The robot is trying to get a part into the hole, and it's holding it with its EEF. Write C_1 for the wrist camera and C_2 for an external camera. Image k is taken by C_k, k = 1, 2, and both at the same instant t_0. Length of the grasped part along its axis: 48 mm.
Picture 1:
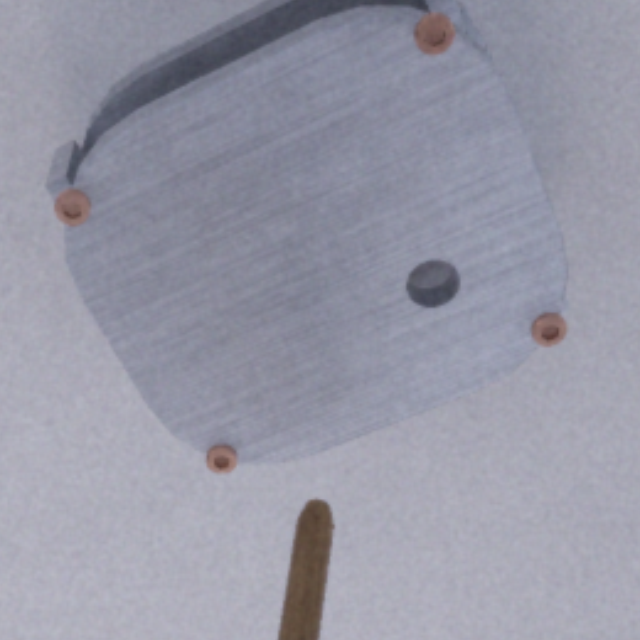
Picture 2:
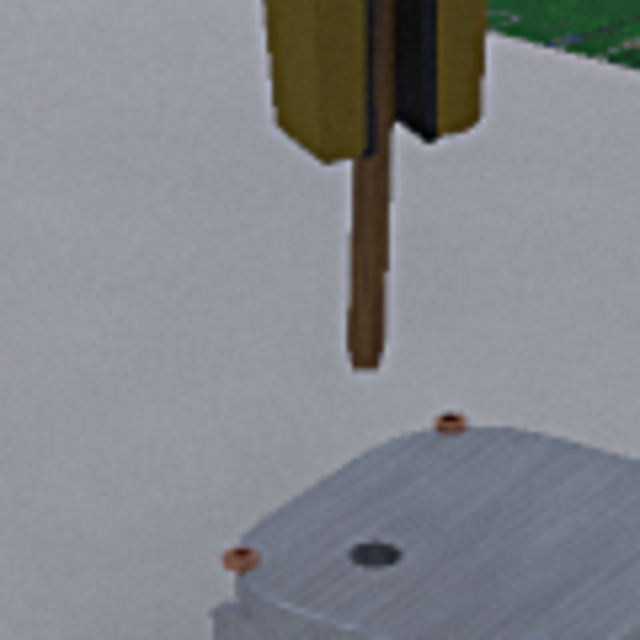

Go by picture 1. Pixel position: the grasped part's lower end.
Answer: (317, 507)
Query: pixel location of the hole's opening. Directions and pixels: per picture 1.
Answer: (433, 283)
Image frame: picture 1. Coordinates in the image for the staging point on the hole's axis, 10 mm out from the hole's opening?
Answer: (443, 323)
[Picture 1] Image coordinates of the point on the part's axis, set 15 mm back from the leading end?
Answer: (304, 596)
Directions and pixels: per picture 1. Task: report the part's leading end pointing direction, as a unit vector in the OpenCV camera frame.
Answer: [0.19, -0.72, 0.67]
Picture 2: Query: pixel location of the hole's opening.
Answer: (375, 555)
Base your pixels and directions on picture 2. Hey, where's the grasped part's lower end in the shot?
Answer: (365, 369)
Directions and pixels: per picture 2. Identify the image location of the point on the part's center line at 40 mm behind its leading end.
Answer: (376, 56)
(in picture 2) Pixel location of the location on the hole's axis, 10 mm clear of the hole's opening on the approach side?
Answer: (374, 480)
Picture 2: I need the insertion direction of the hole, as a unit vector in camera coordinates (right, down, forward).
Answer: [0.02, 0.90, 0.43]
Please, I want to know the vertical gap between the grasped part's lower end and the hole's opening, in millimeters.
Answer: 11.1 mm
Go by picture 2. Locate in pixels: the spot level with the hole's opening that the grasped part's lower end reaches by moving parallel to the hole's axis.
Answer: (365, 447)
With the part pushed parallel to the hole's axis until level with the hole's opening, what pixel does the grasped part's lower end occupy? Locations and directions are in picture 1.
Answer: (313, 459)
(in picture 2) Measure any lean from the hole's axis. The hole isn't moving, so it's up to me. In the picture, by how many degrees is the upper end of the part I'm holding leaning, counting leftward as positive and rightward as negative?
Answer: -3°
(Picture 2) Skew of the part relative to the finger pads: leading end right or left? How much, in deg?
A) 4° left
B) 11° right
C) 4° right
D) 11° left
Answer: D
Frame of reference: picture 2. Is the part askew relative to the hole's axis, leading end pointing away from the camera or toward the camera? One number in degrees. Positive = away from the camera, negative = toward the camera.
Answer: -13
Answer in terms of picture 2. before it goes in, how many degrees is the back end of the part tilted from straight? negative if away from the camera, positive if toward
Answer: -13°
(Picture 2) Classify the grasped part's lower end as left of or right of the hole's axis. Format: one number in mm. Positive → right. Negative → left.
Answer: -1.1
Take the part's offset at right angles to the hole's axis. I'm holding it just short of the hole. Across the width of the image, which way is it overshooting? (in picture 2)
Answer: To the left.
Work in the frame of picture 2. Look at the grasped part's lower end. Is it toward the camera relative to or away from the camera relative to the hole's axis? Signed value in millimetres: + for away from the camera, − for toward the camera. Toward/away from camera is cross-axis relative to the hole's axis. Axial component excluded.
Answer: +30.0
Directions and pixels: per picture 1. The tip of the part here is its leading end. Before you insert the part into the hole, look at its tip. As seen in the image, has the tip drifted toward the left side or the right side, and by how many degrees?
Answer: The right side, 11 degrees
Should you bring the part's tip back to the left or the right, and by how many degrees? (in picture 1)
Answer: The left, 11°
